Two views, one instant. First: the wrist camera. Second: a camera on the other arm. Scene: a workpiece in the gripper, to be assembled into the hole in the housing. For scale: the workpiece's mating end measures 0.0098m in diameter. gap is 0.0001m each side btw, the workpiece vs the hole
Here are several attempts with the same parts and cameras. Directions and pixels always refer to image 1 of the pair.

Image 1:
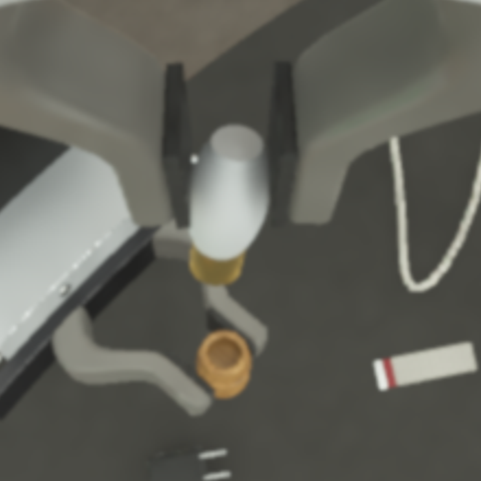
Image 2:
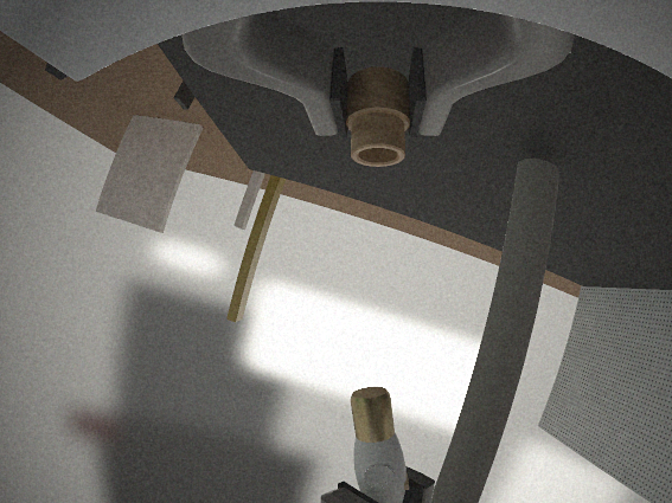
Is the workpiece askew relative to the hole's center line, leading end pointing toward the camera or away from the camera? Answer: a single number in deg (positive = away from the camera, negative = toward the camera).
-5

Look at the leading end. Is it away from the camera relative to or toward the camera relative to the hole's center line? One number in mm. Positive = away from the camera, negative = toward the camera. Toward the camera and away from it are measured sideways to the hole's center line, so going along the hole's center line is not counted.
-0.2

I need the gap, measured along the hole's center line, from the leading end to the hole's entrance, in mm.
58.6 mm

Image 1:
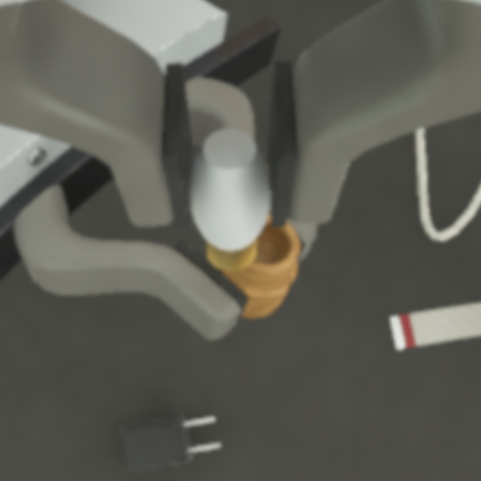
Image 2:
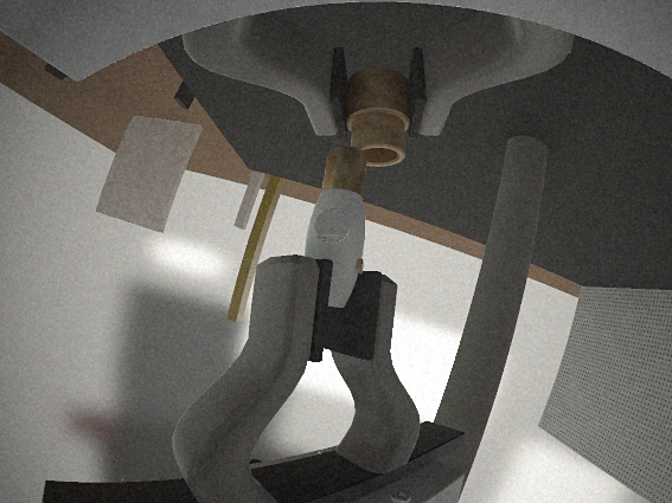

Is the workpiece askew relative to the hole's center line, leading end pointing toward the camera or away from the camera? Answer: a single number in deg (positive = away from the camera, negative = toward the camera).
4

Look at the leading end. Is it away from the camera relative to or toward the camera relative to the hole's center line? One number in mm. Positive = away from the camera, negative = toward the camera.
-5.1

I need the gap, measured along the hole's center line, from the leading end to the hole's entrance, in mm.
0.7 mm

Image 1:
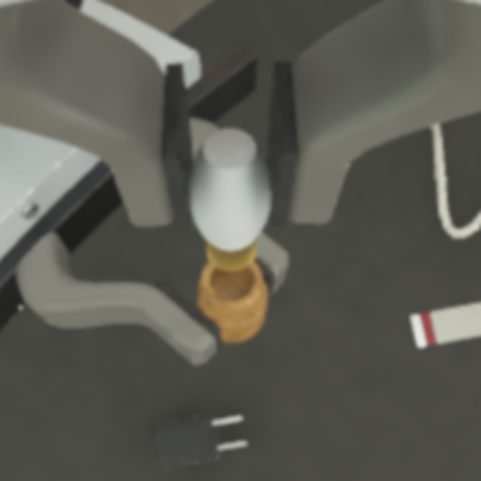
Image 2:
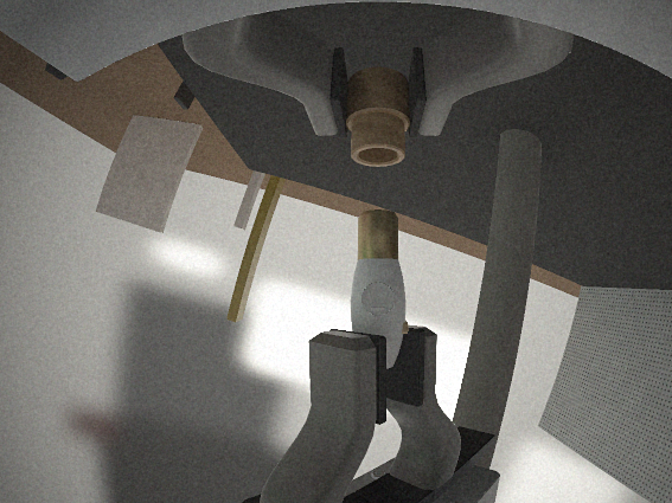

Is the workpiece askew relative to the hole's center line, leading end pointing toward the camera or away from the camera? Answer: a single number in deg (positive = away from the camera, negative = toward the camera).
0

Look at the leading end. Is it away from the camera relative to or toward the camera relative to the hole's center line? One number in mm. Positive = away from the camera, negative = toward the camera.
0.0

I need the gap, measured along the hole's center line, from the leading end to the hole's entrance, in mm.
15.3 mm

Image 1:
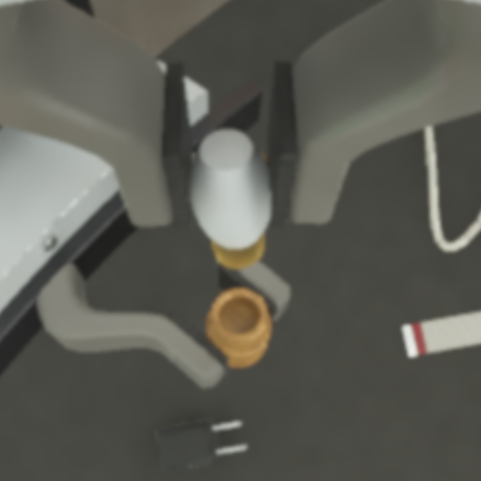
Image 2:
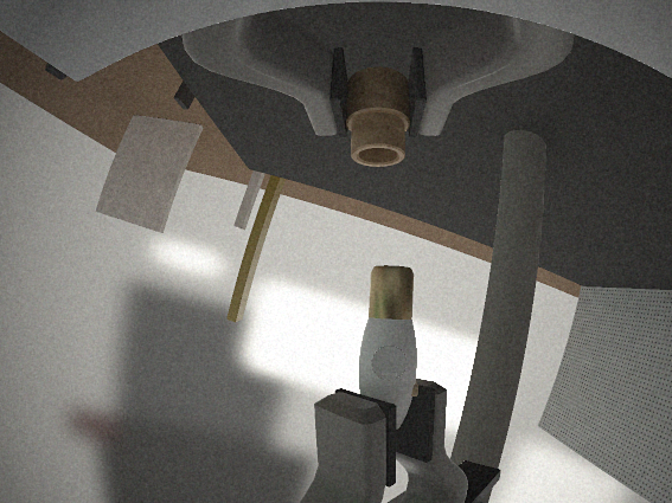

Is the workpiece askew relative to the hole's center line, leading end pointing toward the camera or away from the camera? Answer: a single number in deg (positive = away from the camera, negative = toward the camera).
0

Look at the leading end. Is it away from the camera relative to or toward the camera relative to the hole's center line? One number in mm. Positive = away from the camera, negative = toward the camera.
5.1

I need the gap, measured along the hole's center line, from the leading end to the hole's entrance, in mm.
28.8 mm

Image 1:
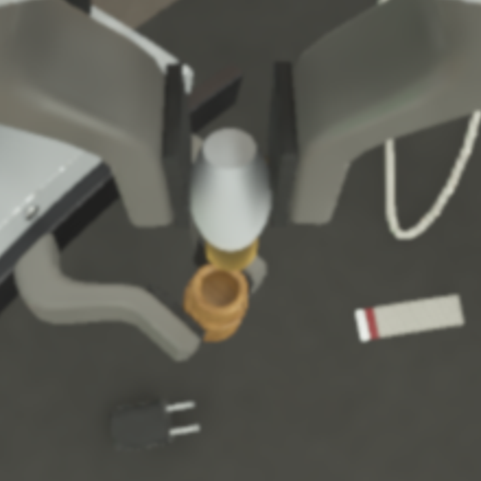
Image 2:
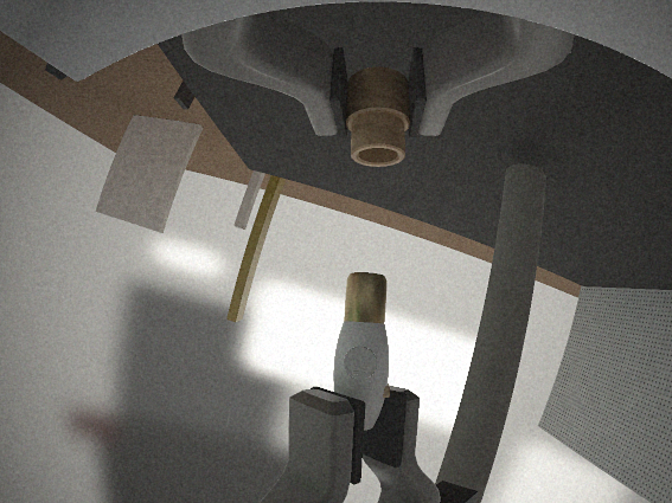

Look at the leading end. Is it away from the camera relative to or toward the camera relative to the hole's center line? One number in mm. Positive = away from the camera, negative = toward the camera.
-2.8

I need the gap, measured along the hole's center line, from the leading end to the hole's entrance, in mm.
30.3 mm

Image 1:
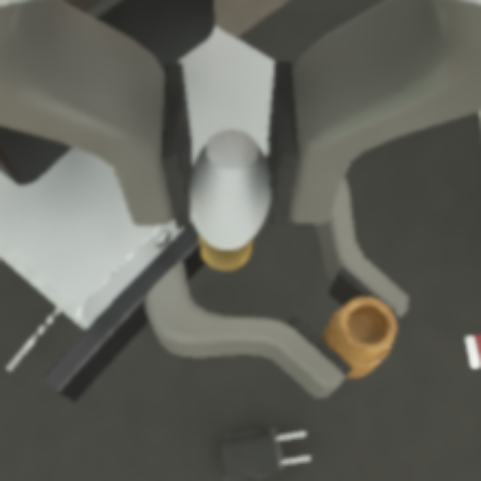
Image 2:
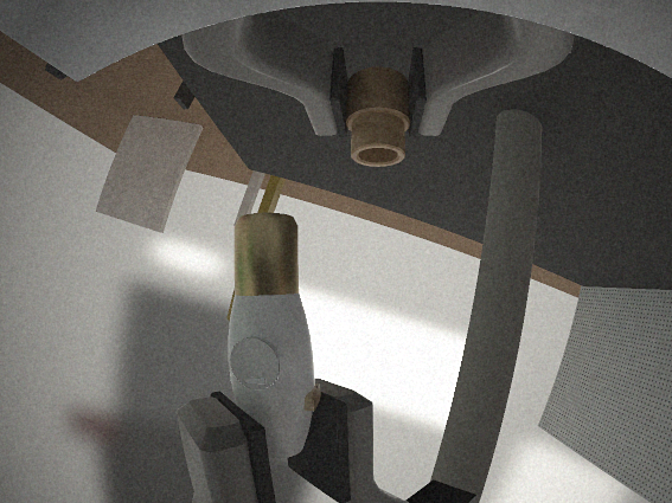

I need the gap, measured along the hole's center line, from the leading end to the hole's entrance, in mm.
23.0 mm
